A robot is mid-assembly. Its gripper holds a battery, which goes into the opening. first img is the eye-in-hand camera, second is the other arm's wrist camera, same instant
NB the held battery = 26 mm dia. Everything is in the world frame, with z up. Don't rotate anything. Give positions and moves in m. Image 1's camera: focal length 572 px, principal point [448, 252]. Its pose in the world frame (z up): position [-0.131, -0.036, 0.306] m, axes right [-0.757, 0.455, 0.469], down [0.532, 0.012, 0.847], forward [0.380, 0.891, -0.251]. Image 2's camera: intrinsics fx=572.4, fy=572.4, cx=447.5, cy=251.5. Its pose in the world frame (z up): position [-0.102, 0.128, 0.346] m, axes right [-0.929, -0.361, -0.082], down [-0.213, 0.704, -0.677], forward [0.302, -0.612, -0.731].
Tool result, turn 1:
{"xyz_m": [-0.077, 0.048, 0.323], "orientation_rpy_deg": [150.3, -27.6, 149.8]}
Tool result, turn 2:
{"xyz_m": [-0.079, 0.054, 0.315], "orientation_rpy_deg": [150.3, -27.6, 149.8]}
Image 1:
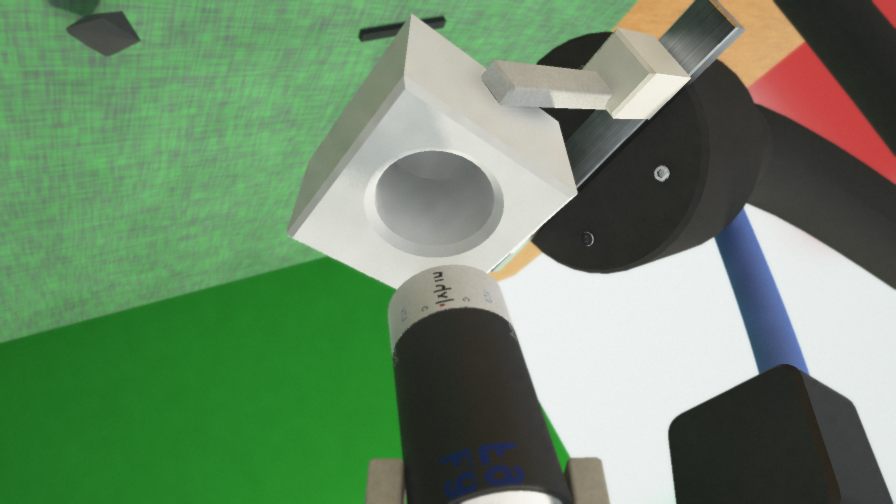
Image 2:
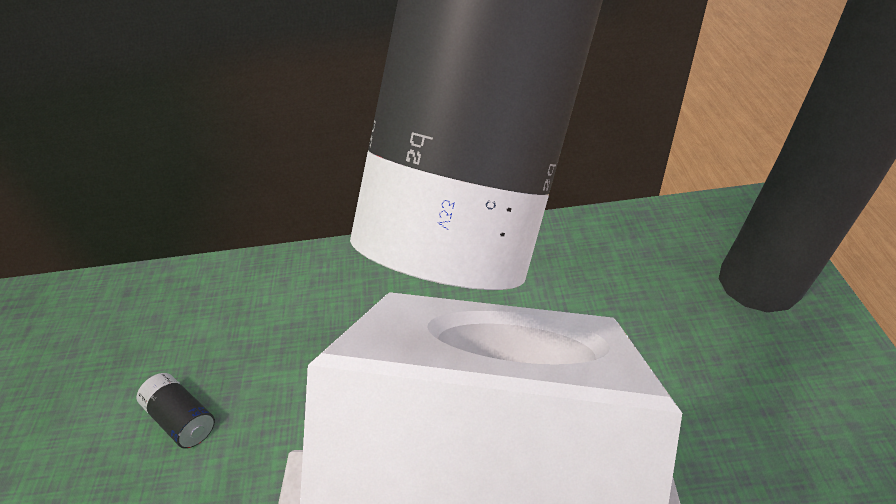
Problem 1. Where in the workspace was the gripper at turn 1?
[-0.077, 0.048, 0.323]
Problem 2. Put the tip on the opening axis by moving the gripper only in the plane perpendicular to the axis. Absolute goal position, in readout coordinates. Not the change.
[-0.089, 0.042, 0.306]
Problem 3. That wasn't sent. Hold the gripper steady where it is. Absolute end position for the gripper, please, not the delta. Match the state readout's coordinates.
[-0.079, 0.054, 0.315]
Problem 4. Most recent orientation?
[150.3, -27.6, 149.8]
